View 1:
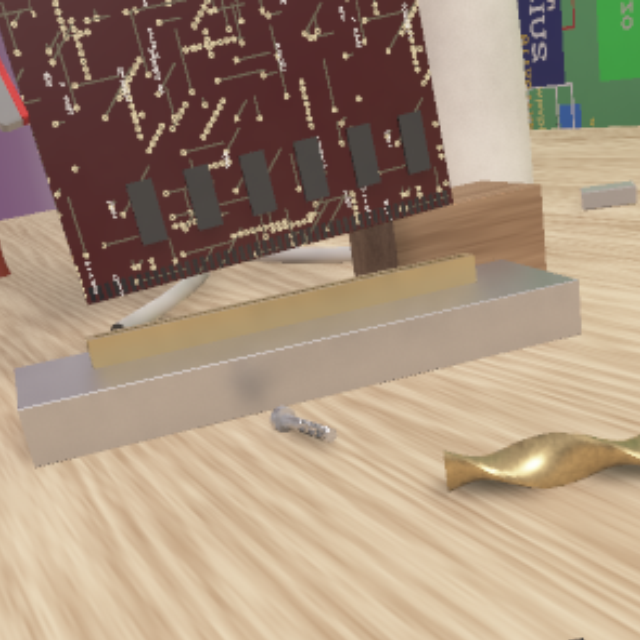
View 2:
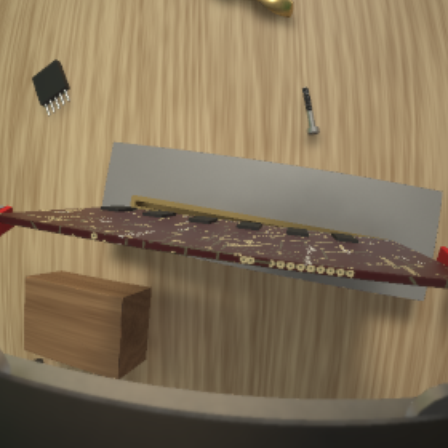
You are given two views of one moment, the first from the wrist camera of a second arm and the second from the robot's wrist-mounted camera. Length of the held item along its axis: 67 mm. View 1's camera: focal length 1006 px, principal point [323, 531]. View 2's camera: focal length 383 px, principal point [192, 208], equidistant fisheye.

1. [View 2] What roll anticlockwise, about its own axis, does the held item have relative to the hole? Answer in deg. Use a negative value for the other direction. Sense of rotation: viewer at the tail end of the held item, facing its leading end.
2.7

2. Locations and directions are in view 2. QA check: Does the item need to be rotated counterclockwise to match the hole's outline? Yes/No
No

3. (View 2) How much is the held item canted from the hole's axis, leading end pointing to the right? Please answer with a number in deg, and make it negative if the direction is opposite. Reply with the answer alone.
-2.3

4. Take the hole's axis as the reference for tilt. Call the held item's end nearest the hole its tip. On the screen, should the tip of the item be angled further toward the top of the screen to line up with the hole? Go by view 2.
No

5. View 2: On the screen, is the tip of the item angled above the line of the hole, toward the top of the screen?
Yes
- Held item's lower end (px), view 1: [277, 252]
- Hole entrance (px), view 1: [285, 294]
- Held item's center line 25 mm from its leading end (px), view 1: [252, 148]
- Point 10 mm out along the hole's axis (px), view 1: [278, 254]
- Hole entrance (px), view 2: [255, 224]
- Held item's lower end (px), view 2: [251, 225]
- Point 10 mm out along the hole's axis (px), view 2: [251, 224]
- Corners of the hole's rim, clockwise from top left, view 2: [140, 201], [382, 244], [381, 250], [139, 206]
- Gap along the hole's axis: 11 mm
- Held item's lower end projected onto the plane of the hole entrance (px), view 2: [255, 225]
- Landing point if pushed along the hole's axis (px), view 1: [285, 294]
